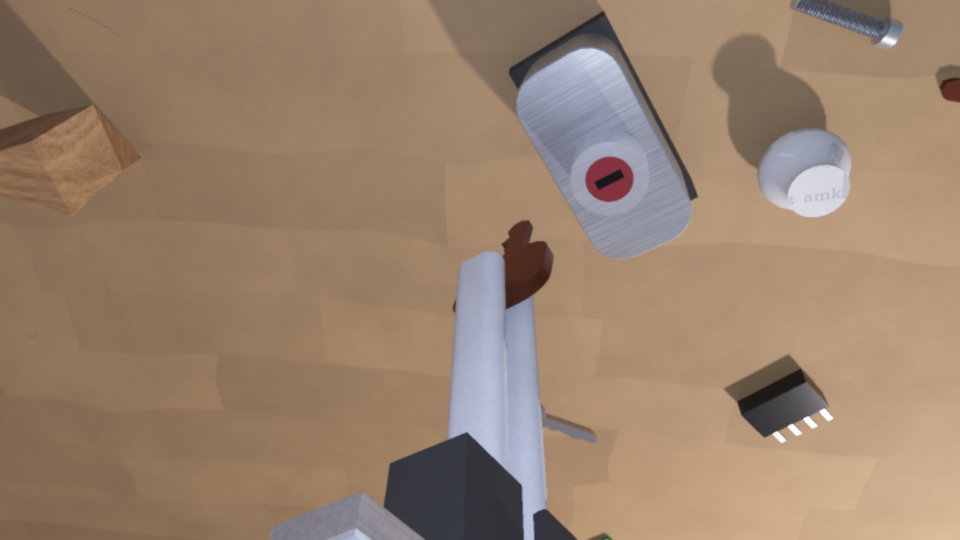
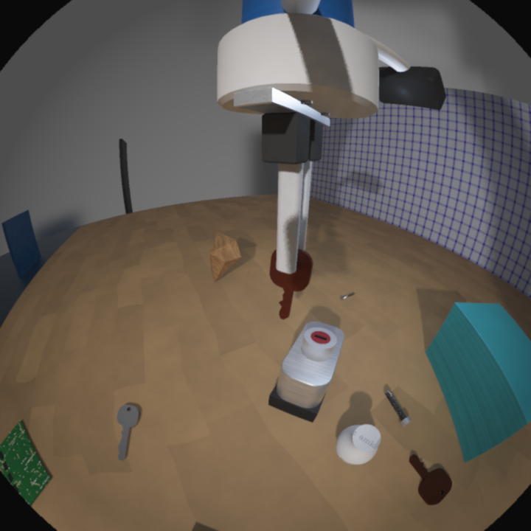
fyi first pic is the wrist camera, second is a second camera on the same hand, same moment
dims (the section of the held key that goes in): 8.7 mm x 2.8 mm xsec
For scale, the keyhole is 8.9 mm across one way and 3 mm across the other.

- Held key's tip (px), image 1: (520, 226)
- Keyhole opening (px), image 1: (609, 179)
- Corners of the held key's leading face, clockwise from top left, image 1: (514, 224), (521, 220), (526, 227), (519, 231)
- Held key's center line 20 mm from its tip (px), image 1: (512, 252)
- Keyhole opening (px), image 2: (320, 337)
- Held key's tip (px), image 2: (282, 318)
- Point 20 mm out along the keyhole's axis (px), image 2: (327, 314)
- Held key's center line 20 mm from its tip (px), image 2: (286, 294)
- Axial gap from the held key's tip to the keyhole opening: 4.7 mm
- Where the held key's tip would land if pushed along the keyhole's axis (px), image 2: (281, 323)
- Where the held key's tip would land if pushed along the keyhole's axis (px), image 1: (522, 220)

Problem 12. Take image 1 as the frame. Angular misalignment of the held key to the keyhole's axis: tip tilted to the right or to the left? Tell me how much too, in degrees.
0 deg

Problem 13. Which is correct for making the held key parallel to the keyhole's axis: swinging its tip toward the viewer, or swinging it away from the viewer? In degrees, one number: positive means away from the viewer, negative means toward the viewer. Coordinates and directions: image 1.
-1

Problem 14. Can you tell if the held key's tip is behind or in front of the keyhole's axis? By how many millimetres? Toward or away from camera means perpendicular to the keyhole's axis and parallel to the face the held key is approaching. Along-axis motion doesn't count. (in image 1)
17.7 mm behind

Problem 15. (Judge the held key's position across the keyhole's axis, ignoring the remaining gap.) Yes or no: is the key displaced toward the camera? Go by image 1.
No

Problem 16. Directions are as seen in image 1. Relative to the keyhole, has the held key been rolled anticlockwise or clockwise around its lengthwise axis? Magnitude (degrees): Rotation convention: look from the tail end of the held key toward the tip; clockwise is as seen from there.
0 deg

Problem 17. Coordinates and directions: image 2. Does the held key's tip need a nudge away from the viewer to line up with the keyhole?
No

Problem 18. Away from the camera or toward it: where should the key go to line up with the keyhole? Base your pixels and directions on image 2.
Toward it

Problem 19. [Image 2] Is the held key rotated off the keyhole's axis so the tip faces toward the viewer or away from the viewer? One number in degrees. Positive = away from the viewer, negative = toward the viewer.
-1
